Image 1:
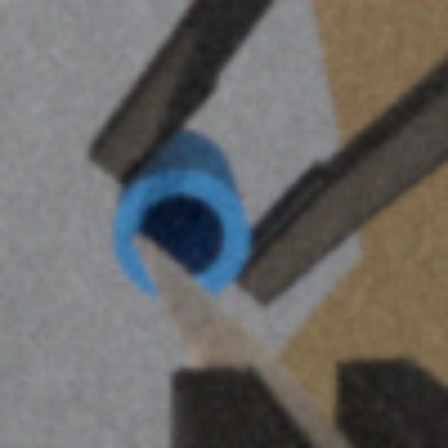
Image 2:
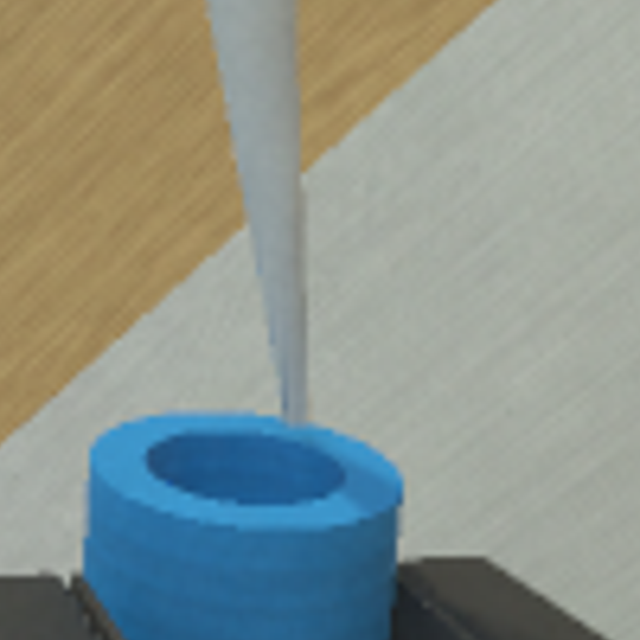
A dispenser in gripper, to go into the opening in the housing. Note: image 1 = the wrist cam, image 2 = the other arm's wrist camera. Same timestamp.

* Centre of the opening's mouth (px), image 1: (180, 236)
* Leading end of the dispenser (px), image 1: (137, 237)
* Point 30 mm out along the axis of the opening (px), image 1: (183, 276)
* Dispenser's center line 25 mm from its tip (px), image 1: (171, 282)
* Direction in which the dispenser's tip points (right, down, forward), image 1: [-0.05, -0.19, 0.98]
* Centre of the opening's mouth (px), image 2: (243, 466)
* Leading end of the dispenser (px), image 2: (297, 420)
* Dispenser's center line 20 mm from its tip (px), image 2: (269, 163)
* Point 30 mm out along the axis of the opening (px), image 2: (274, 44)
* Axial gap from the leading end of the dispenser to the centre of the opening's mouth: 1.6 mm
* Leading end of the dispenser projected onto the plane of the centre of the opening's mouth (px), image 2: (295, 441)
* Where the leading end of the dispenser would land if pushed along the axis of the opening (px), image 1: (137, 236)
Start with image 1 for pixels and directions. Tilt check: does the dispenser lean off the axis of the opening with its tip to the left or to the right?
Left
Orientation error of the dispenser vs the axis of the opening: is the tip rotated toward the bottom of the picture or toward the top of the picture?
Up
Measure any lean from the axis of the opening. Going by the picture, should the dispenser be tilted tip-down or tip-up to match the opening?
tip-down
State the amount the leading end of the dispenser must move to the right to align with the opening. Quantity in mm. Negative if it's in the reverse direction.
6.7
